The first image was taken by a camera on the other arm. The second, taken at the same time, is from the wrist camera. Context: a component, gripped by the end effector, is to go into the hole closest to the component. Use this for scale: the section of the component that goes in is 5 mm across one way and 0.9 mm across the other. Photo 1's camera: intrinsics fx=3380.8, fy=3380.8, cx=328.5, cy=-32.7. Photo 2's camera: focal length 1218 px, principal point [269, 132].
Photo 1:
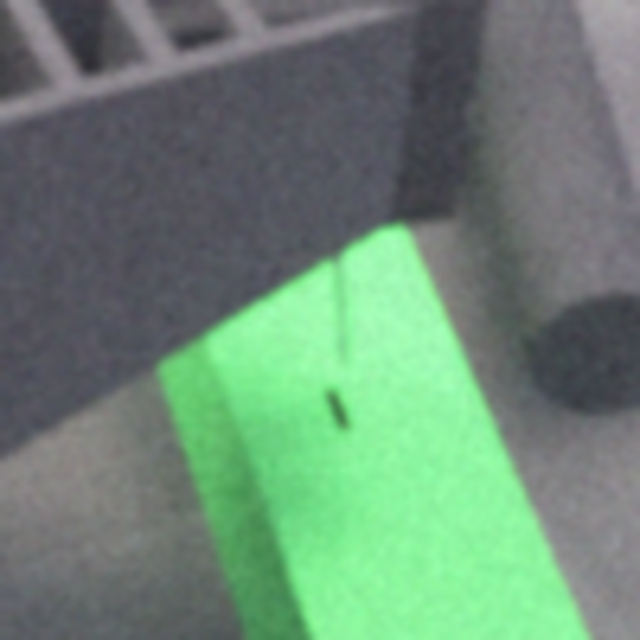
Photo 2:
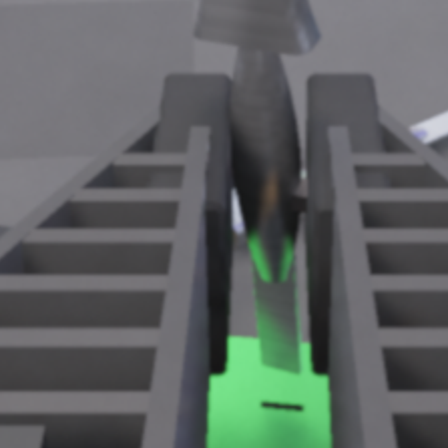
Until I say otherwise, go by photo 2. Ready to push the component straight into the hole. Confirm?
Not yet. Swing the component's top 3° right and 2° away from the camera, pivoting on its tip. Turn it 14° counterclockwise, as seen from its top. Then slide it straight in.
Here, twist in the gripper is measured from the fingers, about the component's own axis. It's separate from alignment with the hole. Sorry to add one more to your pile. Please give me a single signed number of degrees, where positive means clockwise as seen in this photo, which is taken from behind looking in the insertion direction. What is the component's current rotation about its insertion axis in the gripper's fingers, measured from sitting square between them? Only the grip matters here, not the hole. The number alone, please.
22
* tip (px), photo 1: [341, 344]
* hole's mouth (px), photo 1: [338, 409]
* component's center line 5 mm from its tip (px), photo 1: [340, 289]
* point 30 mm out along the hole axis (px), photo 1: [356, 77]
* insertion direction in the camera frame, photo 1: [-0.04, 0.84, 0.54]
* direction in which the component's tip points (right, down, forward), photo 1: [0.01, 0.86, 0.51]
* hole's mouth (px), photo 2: [282, 406]
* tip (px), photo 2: [281, 367]
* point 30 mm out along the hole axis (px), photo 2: [281, 200]
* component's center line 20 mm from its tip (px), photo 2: [271, 234]
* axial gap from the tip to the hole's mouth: 6.2 mm
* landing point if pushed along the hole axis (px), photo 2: [282, 406]
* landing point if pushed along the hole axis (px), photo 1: [338, 409]
